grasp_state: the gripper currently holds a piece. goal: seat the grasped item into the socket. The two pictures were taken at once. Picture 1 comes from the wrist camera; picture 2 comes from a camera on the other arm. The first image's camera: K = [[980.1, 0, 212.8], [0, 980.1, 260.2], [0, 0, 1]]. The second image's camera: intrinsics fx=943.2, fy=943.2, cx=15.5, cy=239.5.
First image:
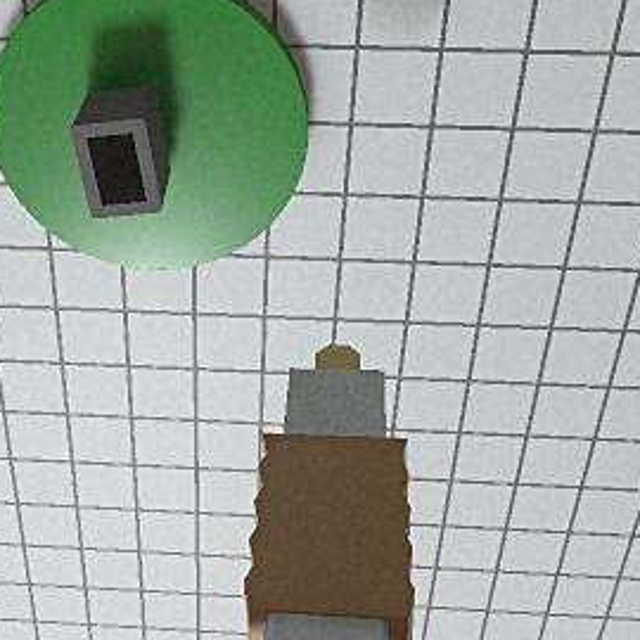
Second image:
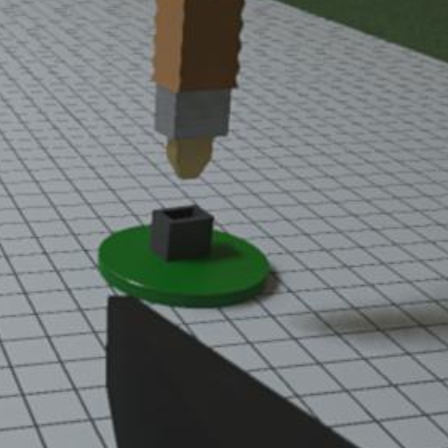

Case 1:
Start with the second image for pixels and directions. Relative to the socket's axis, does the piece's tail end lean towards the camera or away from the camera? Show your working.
If it were straight, the piece would be seen about 71° from end-on
It's seen about 74° from end-on
Its tail end leans 74 - 71 = 3° away from the camera, so its tip points towards the camera
Answer: Away

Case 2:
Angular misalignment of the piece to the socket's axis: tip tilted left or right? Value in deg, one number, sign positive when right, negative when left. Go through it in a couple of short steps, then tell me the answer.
Tip at (187, 178)
30 mm back along its center line: (195, 64)
If it were straight, that would be at (199, 66)
The difference has a component of 4.3 px left
At about 4.0 px/mm, that's 4.3 / 4.0 = 1.1 mm
Its tail end leans asin(1.1 / 30) = 2° that way, so its tip points right
Answer: 2

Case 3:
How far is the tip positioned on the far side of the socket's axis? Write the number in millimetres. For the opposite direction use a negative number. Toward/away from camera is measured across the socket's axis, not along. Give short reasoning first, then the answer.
The second image: tip at (187, 178), socket at (183, 213)
The first image: tip at (339, 357), socket at (116, 170)
Let g be the gap along the axis, d the offset away from the second image's camera, and s the offset to the right in the second image
s ≈ 0.2 mm
In the second image it looks 9.5 mm out along the axis: 0.93 g + 0.37 d = 9.5
In the first image it looks 37.4 mm across the axis (right is positive): -1.0 d + 0.08 s = 37.4
Solving: g = 25.1 mm, d = -37.4 mm
Answer: -37.4
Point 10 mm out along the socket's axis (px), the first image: (106, 201)
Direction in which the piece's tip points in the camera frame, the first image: [0.13, -0.54, 0.83]
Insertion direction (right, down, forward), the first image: [0.07, -0.53, 0.85]
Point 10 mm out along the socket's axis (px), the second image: (186, 183)
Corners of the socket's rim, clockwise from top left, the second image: (160, 211), (193, 207), (205, 215), (172, 220)
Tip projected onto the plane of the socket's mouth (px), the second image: (178, 263)
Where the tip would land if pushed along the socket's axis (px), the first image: (333, 262)
